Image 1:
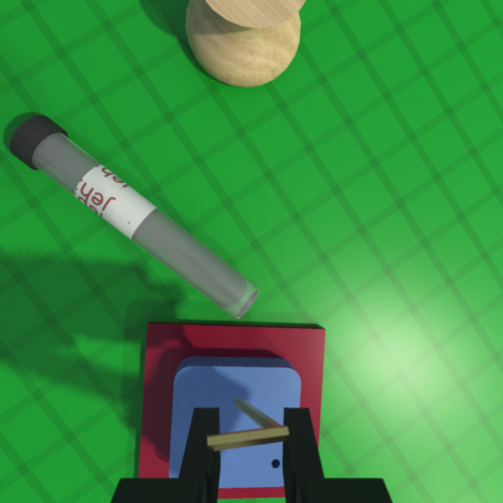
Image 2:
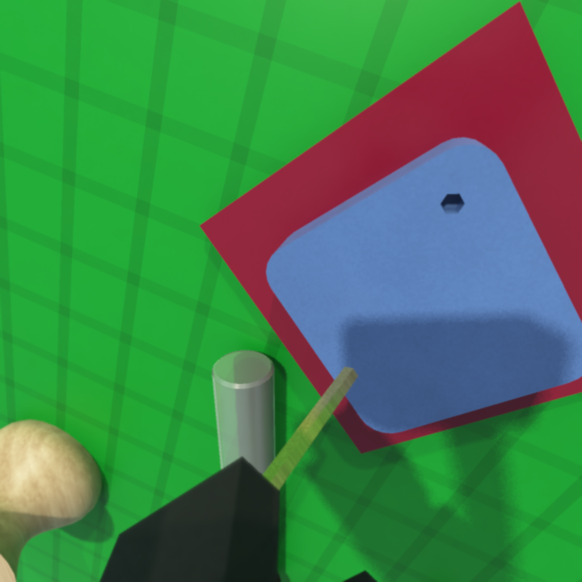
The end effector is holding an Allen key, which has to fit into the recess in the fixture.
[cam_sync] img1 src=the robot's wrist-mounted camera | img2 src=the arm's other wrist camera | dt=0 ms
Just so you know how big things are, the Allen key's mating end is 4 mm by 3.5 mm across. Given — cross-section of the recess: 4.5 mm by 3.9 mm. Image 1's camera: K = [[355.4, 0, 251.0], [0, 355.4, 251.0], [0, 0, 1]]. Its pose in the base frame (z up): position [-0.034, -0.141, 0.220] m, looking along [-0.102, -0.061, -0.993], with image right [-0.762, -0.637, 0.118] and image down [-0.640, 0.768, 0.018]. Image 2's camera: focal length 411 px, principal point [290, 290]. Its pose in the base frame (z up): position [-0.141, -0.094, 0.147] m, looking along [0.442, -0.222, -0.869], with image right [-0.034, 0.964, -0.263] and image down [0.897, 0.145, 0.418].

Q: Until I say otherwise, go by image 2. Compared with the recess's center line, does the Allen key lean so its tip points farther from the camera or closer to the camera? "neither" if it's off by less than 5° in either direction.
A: neither
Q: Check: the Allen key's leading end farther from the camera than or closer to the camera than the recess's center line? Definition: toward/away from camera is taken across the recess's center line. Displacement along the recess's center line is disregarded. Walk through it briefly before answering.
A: Image 2: tip at [350, 373], recess at [452, 203]
Image 1: tip at [238, 401], recess at [275, 463]
Let g be the gap along the axis, d the offset away from image 2's camera, and s the offset to the right in image 2
s ≈ -17.6 mm
In image 2 it looks 27.1 mm out along the axis: 0.25 g + 0.89 d + 0.39 s = 27.1
In image 1 it looks -25.7 mm out along the axis: 0.55 g - 0.66 d + 0.51 s = -25.7
Solving: g = 11.5 mm, d = 34.9 mm
Final answer: Farther
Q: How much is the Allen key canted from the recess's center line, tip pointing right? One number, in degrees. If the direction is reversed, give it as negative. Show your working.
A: Tip at [350, 373]
20 mm back along its center line: [304, 436]
If it were straight, that would be at [334, 440]
The difference has a component of 31.4 px left
At about 5.53 px/mm, that's 31.4 / 5.53 = 5.7 mm
Its rear end leans asin(5.7 / 20) = 17° that way, so its tip points right
Final answer: +17
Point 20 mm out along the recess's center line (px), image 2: [462, 234]
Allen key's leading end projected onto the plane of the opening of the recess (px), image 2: [356, 344]
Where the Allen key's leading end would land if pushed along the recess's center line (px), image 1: [236, 390]
